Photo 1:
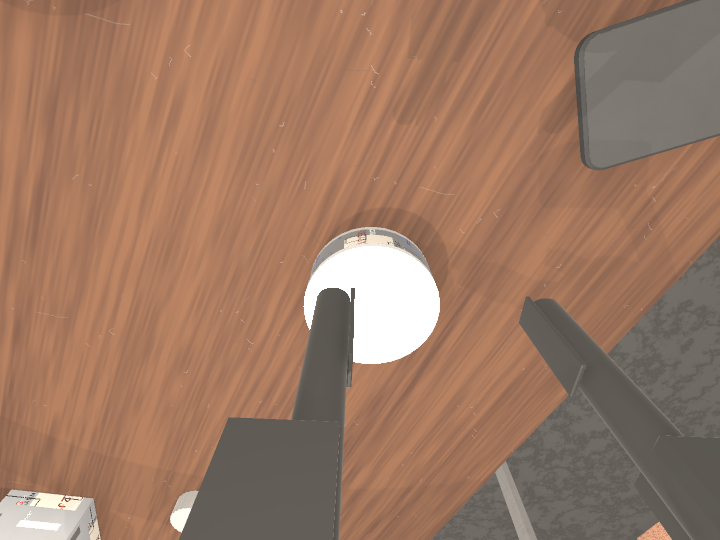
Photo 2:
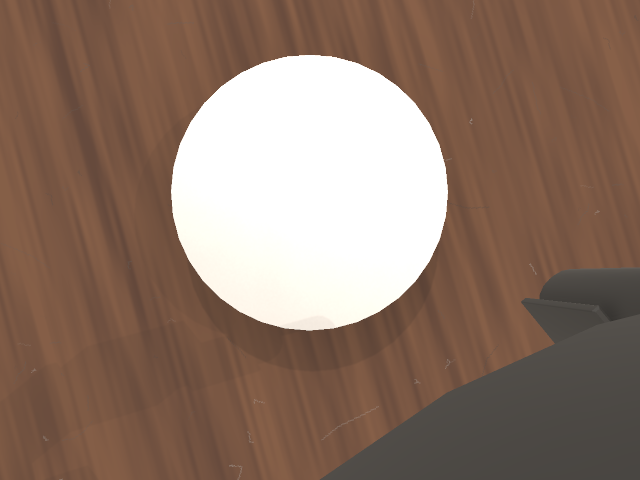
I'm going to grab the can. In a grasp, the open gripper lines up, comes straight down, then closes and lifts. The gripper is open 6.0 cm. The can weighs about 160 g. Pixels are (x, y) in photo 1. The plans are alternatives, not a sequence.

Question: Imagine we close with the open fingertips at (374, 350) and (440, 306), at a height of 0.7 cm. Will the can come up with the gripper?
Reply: No

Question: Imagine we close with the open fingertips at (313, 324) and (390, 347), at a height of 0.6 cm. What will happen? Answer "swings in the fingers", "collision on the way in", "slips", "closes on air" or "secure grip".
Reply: slips

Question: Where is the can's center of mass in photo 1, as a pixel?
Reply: (371, 295)
